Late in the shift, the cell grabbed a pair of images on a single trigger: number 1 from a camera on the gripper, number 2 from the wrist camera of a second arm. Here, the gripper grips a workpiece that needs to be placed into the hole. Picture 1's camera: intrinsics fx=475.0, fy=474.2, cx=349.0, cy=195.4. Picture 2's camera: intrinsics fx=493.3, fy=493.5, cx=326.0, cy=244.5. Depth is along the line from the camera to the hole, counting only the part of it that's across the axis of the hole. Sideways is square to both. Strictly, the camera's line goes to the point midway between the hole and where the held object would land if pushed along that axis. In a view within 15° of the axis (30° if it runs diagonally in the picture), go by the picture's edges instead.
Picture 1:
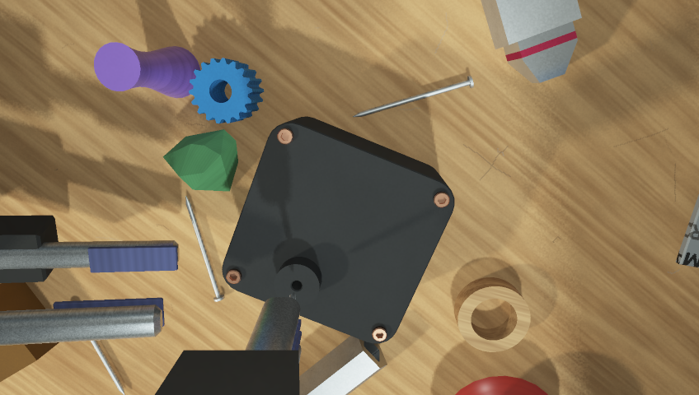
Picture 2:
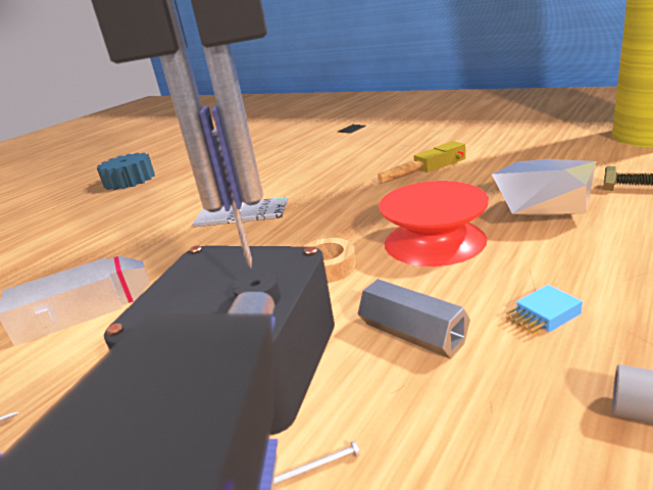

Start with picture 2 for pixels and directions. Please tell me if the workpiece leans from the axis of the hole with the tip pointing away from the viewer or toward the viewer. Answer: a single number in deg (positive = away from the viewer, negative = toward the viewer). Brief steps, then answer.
If it were straight, the workpiece would be seen about 62° from end-on
It's seen about 65° from end-on
Its rear end leans 65 - 62 = 3° away from the viewer, so its tip points toward the viewer
Final answer: -3
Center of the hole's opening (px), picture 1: (296, 285)
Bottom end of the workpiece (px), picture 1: (293, 292)
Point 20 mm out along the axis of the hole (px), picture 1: (285, 312)
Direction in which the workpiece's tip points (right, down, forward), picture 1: [0.00, -0.21, 0.98]
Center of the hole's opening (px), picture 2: (254, 282)
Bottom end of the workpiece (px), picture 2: (251, 269)
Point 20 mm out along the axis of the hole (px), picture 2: (241, 231)
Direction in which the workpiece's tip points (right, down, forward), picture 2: [0.16, 0.90, 0.41]
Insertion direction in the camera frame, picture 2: [0.15, 0.87, 0.46]
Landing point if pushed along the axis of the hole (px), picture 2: (254, 282)
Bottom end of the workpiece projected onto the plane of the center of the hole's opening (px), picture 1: (296, 285)
